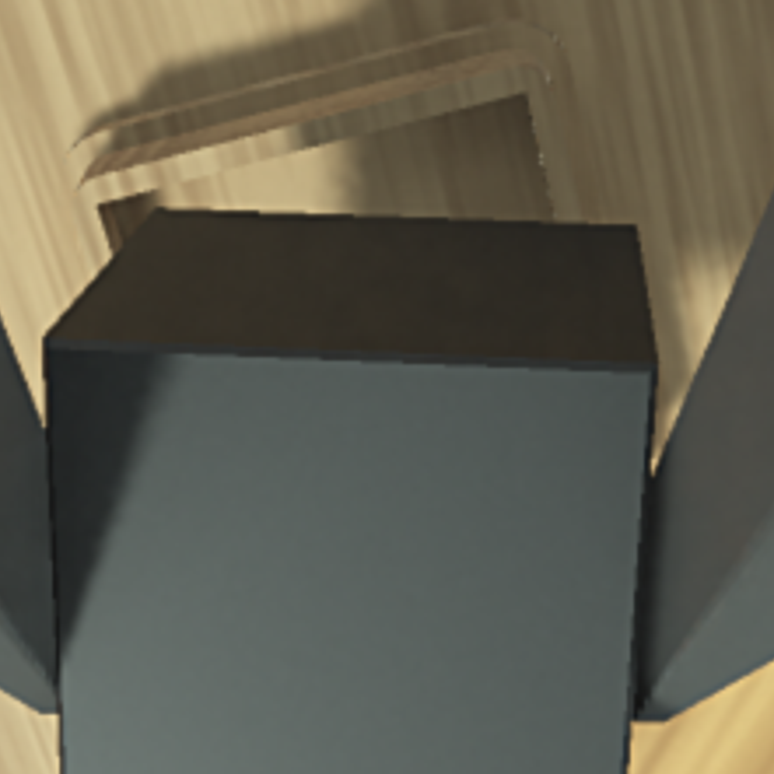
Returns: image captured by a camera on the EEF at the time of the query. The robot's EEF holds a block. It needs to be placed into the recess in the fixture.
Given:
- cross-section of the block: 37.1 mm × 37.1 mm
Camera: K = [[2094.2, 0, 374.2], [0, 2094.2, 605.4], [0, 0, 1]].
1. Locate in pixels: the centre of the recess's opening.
[365, 353]
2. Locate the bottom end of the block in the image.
[389, 444]
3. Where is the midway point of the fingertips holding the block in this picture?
[354, 626]
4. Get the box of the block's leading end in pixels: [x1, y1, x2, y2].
[163, 212, 630, 661]
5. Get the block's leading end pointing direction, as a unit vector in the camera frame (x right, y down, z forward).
[0.08, -0.38, 0.92]
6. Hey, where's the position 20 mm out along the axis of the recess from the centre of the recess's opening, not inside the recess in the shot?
[364, 441]
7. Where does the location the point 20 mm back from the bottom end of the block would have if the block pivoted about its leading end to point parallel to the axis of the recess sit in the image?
[392, 552]
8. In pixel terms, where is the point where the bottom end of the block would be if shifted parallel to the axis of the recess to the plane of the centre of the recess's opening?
[387, 360]
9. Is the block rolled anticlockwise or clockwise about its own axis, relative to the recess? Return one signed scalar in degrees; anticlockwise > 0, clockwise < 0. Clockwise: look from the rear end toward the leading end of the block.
-16
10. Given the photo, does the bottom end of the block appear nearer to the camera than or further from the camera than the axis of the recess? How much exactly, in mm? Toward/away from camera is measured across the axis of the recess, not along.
Further, 0.7 mm
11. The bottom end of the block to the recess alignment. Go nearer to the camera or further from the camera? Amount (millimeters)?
Nearer, 0.7 mm
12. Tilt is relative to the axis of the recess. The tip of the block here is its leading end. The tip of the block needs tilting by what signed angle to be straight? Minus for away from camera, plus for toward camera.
+5°
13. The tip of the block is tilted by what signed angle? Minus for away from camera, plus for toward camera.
-5°
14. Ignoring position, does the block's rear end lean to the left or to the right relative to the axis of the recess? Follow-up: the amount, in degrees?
Left, 5°
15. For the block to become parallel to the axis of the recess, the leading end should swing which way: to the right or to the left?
Left
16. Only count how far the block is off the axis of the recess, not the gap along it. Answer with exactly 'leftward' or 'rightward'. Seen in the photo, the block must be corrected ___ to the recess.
leftward
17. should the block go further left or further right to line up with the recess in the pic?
further left
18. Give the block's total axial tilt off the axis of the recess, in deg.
7°
